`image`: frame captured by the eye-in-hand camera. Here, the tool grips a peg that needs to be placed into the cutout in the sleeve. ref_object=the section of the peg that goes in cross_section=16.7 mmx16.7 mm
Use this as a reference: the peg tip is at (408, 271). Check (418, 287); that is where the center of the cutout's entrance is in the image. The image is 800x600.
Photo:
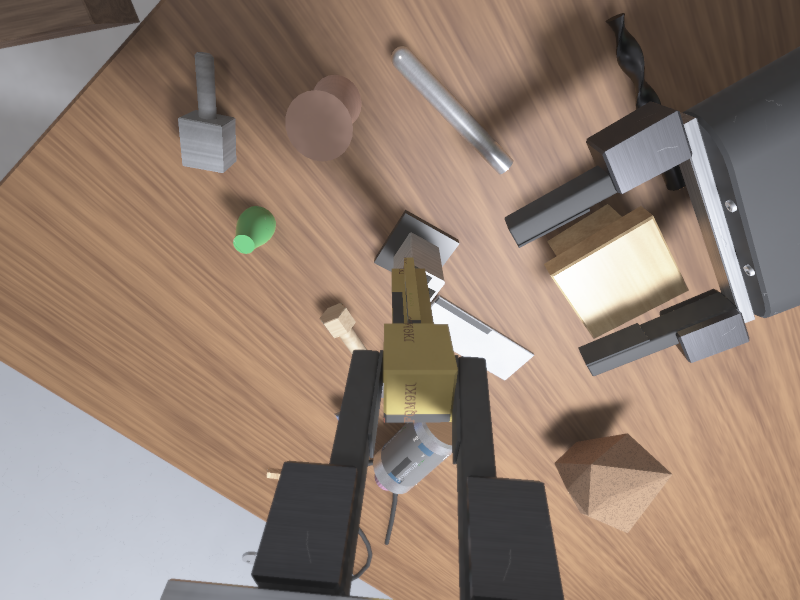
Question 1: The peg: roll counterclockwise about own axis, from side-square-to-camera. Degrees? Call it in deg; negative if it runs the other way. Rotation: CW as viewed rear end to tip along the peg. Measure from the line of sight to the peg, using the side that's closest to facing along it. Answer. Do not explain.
-6
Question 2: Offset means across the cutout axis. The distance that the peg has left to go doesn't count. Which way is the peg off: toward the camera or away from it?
Toward the camera, 10.9 mm.
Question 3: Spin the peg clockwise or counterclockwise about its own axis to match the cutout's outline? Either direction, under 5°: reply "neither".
clockwise
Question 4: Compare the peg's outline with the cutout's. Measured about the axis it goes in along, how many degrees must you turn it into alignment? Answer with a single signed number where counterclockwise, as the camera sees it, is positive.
-29 degrees
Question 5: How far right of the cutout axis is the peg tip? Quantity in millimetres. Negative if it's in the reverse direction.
-4.8
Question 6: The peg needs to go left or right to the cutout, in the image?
Right
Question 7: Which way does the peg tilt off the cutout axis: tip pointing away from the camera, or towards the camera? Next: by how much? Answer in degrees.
away, 2°
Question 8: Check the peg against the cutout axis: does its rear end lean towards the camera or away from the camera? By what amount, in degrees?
towards, 2°
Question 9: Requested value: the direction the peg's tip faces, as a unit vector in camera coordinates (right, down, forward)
[-0.02, -0.52, 0.85]
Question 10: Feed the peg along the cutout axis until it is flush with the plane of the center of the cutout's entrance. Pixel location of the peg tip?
(408, 270)
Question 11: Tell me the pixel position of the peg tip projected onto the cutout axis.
(418, 289)
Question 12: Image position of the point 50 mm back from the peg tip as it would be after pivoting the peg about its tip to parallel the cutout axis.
(410, 333)
